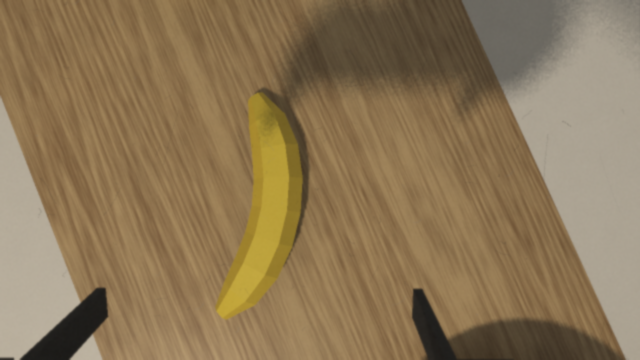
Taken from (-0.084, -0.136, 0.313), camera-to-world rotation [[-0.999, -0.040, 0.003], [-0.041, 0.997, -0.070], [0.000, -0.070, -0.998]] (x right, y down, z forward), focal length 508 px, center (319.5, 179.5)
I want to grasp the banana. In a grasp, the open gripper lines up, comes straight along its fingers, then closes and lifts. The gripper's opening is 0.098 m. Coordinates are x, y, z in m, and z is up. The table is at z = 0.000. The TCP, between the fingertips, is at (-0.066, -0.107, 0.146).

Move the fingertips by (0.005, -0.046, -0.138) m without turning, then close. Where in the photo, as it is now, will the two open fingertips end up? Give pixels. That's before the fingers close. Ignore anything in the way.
(200, 185) and (364, 185)

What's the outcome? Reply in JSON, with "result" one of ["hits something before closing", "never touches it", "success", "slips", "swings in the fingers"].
{"result": "success"}
